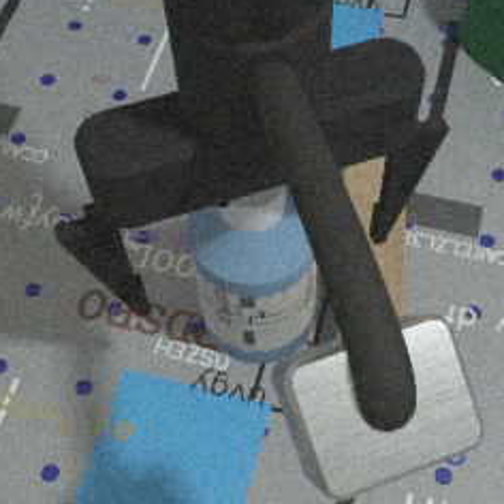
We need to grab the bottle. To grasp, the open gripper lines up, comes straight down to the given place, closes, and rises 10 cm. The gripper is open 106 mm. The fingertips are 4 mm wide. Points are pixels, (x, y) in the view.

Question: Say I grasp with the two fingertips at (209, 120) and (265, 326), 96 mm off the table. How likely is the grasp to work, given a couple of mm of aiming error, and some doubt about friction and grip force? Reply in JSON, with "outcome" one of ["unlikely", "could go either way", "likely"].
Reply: {"outcome": "could go either way"}
